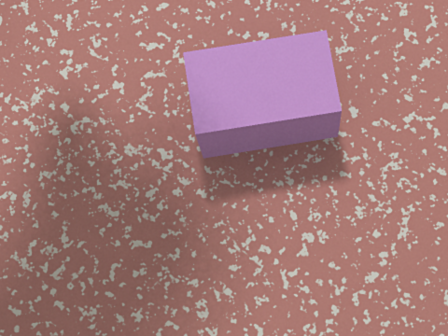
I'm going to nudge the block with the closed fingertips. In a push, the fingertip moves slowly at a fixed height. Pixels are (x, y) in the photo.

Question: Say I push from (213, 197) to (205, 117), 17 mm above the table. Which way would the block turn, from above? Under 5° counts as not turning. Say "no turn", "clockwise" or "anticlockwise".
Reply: clockwise
